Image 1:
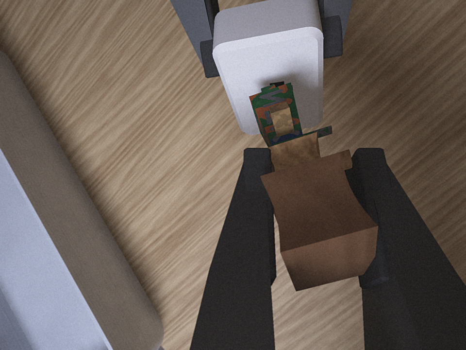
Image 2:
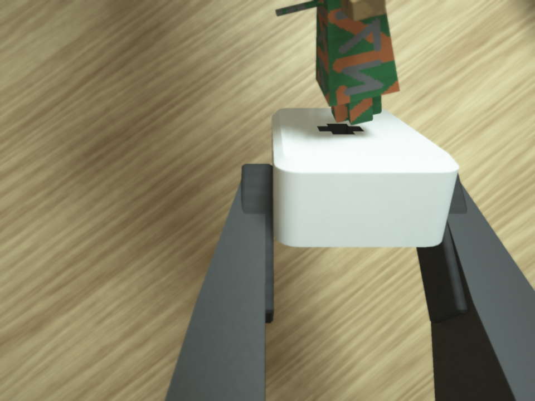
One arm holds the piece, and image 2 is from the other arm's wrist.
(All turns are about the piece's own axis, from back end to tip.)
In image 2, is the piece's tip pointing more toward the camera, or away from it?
away

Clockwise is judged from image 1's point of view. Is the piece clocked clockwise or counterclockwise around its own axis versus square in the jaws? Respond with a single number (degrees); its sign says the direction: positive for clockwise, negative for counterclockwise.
-15.6

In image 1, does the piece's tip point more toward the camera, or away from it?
away
